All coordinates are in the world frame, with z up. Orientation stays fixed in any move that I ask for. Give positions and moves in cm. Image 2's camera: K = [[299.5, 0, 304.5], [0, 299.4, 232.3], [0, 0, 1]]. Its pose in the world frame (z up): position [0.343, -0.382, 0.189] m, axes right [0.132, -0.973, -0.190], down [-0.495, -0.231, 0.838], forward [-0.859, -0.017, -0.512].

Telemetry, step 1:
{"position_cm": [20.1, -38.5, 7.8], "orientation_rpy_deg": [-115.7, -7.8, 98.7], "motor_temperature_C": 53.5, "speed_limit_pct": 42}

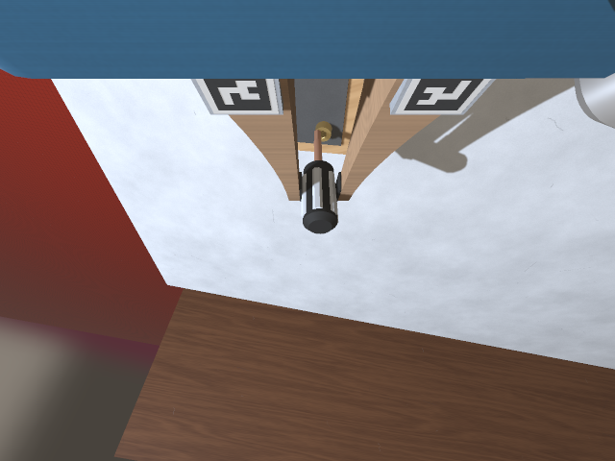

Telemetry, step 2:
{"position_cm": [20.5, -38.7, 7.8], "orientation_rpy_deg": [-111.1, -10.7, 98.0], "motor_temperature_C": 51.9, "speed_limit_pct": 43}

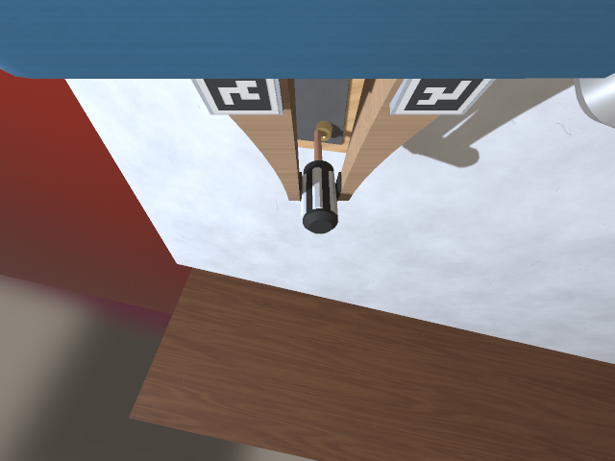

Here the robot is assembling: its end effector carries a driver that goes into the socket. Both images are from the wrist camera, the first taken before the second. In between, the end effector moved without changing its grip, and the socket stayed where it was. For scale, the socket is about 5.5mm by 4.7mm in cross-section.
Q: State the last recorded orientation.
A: [-111.1, -10.7, 98.0]
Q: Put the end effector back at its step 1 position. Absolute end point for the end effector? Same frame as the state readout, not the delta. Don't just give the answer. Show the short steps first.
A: Now at [20.5, -38.7, 7.8]
Move by [-0.4, 0.2, 0.0]
x: 20.5 - 0.4 = 20.1
y: -38.7 + 0.2 = -38.5
z: 7.8 + 0.0 = 7.8
So: [20.1, -38.5, 7.8]
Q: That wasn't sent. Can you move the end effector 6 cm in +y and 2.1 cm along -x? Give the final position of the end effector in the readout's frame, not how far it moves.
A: [18.4, -32.7, 7.8]
